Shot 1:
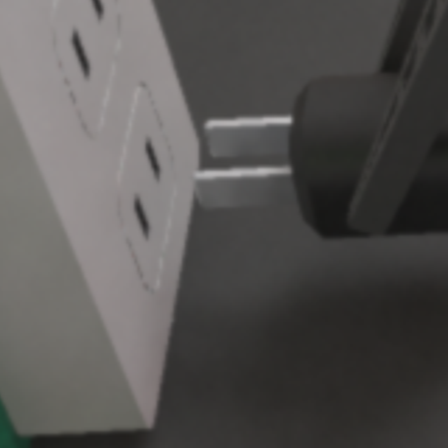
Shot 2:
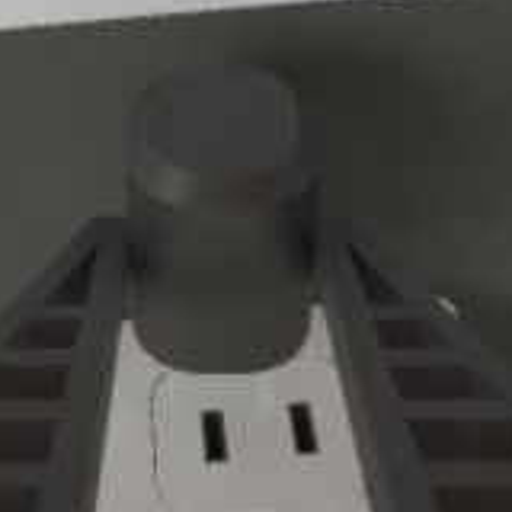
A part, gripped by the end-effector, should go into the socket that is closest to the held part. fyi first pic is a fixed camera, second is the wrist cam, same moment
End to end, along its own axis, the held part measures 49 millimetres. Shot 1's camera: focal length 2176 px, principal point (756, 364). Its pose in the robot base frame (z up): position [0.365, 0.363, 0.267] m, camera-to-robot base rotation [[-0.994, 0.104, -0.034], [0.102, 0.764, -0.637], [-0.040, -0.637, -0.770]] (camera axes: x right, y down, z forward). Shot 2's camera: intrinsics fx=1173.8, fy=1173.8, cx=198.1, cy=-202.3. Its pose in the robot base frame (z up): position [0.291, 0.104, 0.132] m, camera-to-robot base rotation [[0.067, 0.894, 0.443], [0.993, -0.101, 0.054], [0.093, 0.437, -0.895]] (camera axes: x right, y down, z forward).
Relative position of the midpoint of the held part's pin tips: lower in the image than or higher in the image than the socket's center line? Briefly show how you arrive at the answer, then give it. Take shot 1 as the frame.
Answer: Tip at (202, 164), socket at (147, 188)
Gap along the axis ≈ 7.9 mm
Pushed straight in, it lands at (153, 167)
Its miss has a component of 20.4 px up in the image
Scale that way ≈ 6.32 px/mm
Offset = 20.4 / 6.32 = 3.2 mm
Answer: higher

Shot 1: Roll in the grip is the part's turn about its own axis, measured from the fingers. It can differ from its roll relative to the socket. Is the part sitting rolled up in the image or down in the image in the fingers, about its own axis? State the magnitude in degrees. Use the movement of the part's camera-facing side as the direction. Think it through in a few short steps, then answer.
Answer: Across its tip, its midline runs from (198, 149) to (207, 179)
Square in the fingers, that would run from (198, 149) to (207, 179)
So it's rolled about 0°
Answer: 0 degrees

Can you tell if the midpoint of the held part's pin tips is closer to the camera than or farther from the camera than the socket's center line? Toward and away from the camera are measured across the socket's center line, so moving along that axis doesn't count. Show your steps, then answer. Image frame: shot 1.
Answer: Shot 1: tip at (202, 164), socket at (147, 188)
Shot 2: tip at (219, 392), socket at (258, 431)
Let g be the gap along the axis, d the offset away from shot 1's camera, and s the offset downward in shot 1
s ≈ -3.2 mm
In shot 1 it looks 8.8 mm out along the axis: 0.96 g + 0.27 d = 8.8
In shot 2 it looks -5.6 mm across the axis (right is positive): -0.82 d + 0.58 s = -5.6
Solving: g = 7.9 mm, d = 4.6 mm
Answer: farther

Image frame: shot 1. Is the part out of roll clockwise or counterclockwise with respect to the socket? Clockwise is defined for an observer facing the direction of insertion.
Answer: clockwise
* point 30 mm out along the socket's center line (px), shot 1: (336, 177)
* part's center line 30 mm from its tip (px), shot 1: (389, 154)
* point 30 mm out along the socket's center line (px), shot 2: (262, 280)
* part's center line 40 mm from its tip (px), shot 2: (222, 174)
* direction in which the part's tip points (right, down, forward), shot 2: [0.00, 0.90, 0.44]
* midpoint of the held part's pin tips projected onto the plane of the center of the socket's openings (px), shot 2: (219, 429)
